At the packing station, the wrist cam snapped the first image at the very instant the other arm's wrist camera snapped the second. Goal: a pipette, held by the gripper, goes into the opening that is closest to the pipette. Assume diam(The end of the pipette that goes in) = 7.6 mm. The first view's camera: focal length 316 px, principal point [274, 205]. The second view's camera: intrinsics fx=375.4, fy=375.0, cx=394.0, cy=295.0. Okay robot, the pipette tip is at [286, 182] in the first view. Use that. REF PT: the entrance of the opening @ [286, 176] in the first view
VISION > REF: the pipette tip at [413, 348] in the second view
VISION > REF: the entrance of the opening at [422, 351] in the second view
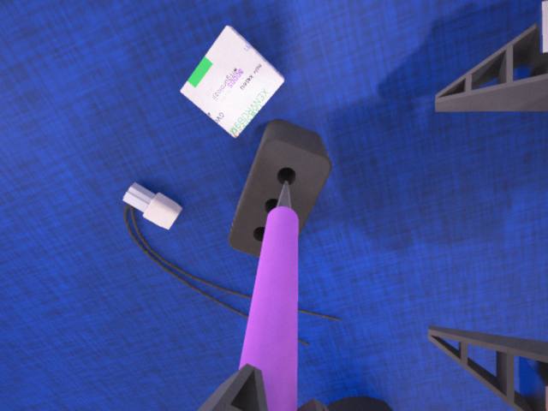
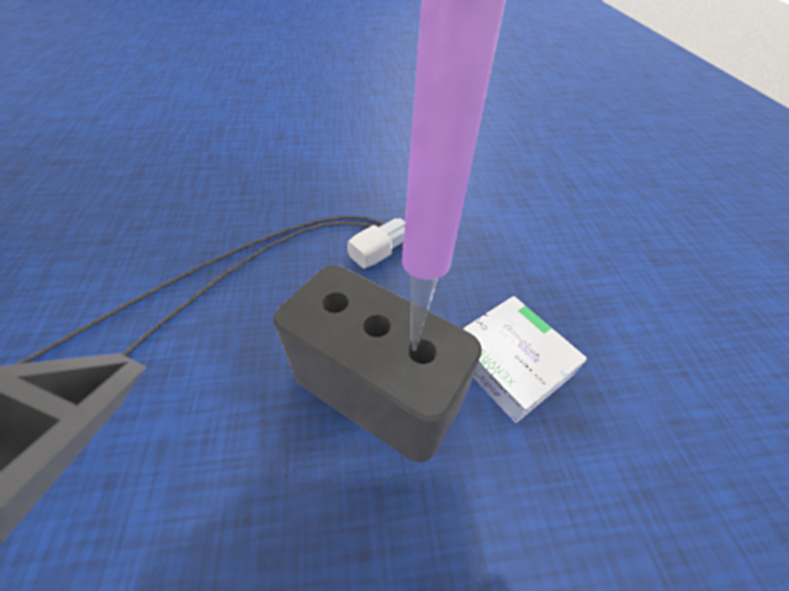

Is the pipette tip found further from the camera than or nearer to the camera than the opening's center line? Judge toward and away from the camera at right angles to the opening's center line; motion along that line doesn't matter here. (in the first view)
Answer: Further

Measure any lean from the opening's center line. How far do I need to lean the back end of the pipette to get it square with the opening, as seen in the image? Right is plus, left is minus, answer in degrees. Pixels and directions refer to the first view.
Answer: 2°

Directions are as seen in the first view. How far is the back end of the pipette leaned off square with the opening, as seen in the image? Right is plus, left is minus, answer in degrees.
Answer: -2°

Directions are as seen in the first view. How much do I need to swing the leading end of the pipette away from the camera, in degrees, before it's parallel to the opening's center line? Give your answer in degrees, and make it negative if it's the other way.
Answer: 0

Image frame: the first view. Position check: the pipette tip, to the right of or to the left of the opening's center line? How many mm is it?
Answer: Left, 0.1 mm
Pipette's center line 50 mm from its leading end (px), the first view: [281, 237]
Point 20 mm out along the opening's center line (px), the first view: [286, 194]
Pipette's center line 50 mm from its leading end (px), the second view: [431, 221]
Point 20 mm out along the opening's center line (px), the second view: [428, 313]
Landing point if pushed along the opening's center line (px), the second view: [413, 349]
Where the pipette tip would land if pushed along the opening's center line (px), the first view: [286, 181]

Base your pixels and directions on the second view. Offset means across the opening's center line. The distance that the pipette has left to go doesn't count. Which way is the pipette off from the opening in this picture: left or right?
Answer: left

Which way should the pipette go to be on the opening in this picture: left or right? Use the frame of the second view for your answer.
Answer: right
